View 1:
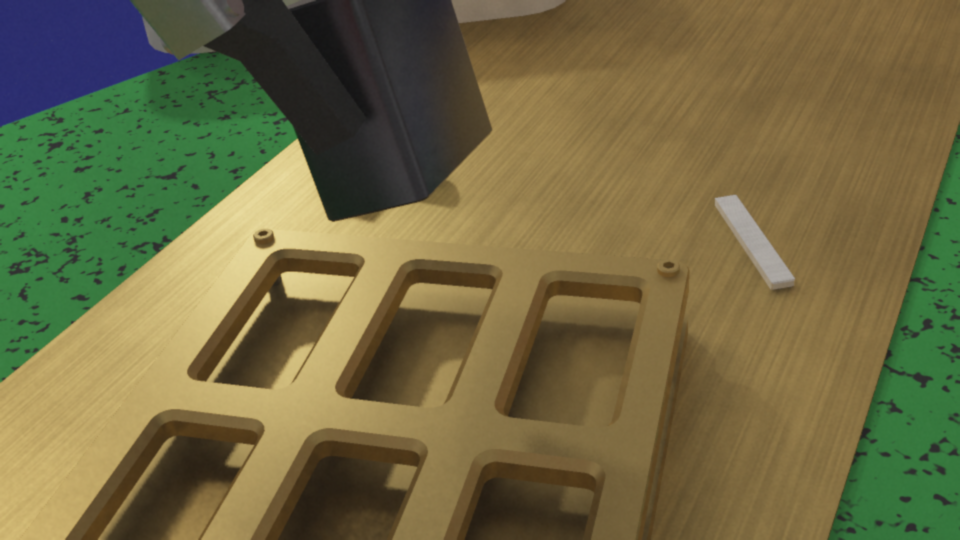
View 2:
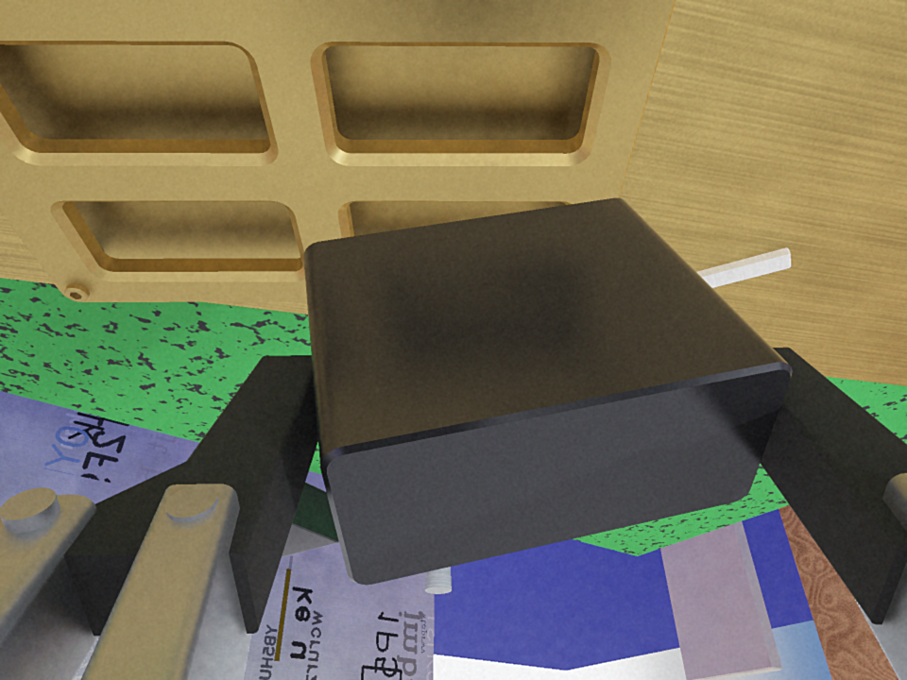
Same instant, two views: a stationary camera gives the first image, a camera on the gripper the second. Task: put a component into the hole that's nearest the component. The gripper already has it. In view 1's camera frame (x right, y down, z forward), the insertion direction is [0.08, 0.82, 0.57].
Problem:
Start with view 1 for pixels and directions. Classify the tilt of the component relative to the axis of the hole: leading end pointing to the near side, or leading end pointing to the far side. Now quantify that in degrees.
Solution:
17.7° to the near side
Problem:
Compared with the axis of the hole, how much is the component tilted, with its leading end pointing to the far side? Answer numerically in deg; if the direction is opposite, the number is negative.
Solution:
-17.7
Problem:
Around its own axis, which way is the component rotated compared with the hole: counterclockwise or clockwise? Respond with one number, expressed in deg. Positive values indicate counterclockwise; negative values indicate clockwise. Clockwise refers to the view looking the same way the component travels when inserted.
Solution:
1.3
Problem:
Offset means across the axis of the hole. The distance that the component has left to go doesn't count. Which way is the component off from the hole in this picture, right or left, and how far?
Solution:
Right, 4 mm
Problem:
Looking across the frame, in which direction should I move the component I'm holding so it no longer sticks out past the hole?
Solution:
To the left.
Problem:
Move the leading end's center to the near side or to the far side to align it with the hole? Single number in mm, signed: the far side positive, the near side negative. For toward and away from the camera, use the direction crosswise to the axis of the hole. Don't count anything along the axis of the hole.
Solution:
0
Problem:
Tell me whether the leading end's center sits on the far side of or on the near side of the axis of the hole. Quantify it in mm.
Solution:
0 mm
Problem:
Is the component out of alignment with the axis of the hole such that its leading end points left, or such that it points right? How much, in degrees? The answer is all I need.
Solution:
11.0° right
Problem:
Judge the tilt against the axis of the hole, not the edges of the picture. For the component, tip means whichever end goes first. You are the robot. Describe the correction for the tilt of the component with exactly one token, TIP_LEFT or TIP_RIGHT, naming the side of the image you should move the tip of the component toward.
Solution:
TIP_LEFT
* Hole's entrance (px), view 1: (423, 326)
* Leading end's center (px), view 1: (416, 173)
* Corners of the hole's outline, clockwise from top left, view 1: (409, 262), (497, 269), (440, 403), (339, 391)
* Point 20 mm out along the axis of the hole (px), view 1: (414, 263)
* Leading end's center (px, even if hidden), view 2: (472, 282)
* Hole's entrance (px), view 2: (460, 109)
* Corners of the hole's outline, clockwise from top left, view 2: (318, 51), (604, 52), (581, 159), (336, 159)
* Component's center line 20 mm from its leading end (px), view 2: (504, 351)
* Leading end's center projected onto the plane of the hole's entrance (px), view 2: (466, 122)
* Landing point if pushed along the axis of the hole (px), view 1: (437, 324)
